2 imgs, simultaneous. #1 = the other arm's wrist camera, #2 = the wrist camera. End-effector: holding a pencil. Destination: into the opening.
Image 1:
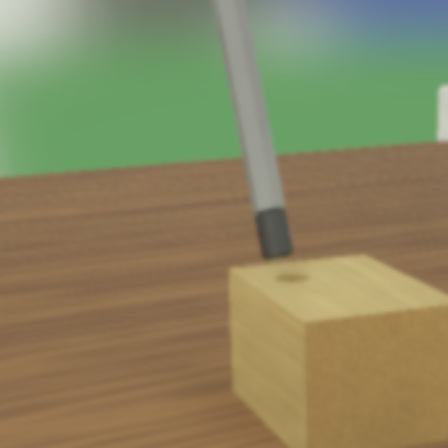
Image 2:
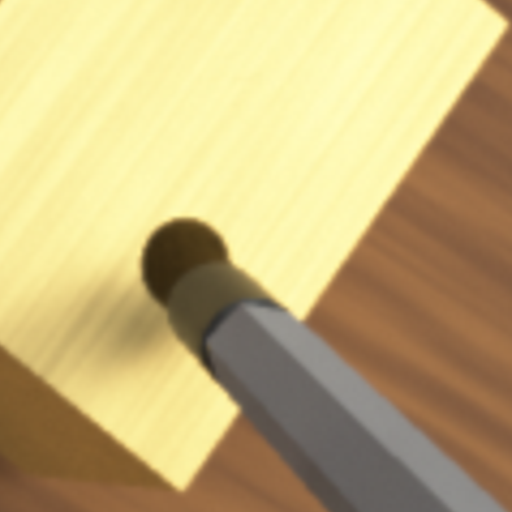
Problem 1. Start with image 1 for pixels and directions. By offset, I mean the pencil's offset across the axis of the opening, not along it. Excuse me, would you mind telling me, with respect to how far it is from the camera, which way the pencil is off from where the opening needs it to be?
Too far from the camera
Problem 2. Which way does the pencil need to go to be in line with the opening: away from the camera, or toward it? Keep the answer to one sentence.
It needs to go toward the camera.
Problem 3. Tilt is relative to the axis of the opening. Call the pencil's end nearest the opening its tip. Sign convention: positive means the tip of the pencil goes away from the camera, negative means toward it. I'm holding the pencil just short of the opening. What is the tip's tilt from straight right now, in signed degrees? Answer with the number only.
-20
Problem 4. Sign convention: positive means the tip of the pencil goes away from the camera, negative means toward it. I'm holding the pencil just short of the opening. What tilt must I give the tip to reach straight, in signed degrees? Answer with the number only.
20
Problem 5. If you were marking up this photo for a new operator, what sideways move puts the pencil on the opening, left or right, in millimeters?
Right, 4 mm
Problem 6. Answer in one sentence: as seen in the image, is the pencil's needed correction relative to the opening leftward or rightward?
Its needed correction is rightward.
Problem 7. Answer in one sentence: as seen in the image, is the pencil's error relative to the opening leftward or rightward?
Its error is leftward.
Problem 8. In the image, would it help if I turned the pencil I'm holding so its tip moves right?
No
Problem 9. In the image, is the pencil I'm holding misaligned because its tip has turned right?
Yes
